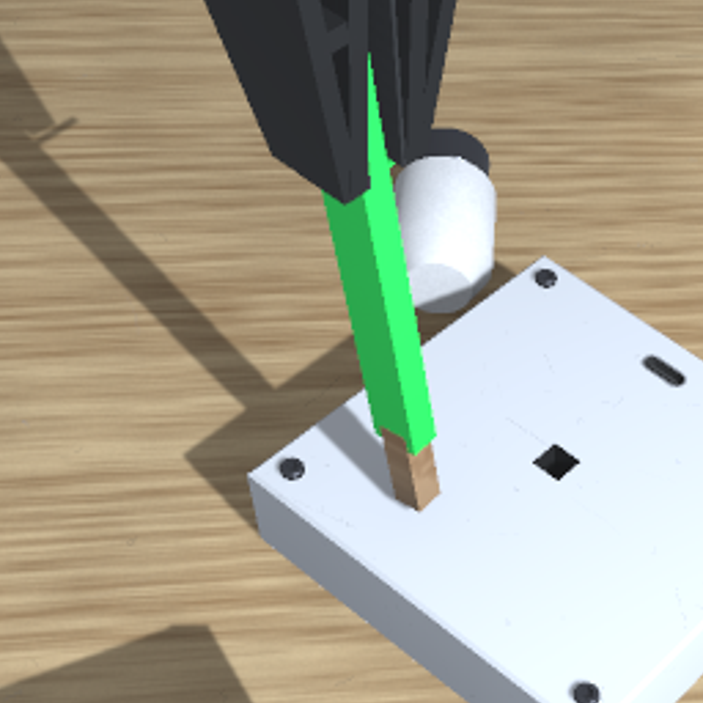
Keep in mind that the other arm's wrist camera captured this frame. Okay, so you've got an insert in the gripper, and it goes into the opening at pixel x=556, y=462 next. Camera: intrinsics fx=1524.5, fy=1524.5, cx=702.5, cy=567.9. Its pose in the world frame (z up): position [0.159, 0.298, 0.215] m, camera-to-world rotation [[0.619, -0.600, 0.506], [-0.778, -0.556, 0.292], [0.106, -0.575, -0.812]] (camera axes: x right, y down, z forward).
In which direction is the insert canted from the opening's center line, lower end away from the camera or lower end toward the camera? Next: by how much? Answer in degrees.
toward, 4 deg

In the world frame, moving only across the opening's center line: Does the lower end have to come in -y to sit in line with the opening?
yes

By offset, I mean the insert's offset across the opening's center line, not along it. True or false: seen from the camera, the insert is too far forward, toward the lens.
True

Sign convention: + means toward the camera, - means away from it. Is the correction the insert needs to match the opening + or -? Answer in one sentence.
The correction is -.

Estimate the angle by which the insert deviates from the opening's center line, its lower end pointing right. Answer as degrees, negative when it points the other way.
5

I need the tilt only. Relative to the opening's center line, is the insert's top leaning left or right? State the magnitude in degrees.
left, 5 deg

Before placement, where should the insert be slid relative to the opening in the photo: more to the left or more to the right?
It should be slid more to the right.

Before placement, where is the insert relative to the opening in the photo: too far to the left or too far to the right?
It's too far to the left.

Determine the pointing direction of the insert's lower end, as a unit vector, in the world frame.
[0.01, -0.11, -0.99]

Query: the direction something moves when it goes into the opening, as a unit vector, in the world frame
[0.00, 0.00, -1.00]

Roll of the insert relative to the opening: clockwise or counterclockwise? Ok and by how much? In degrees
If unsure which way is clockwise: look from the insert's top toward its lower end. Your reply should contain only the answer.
counterclockwise, 4 deg

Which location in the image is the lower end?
x=418, y=496

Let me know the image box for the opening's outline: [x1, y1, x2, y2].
[531, 443, 581, 481]

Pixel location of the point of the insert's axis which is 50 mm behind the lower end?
x=372, y=268

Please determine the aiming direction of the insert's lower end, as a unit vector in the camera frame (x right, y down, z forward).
[-0.01, 0.63, 0.78]

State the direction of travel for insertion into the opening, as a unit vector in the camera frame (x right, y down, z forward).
[-0.11, 0.57, 0.81]

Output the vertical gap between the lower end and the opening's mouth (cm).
0.26 cm

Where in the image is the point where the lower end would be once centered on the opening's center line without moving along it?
x=556, y=452

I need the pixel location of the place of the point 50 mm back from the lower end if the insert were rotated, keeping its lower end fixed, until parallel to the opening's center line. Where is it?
x=402, y=285

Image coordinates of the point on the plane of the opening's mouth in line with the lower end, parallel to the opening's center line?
x=418, y=505
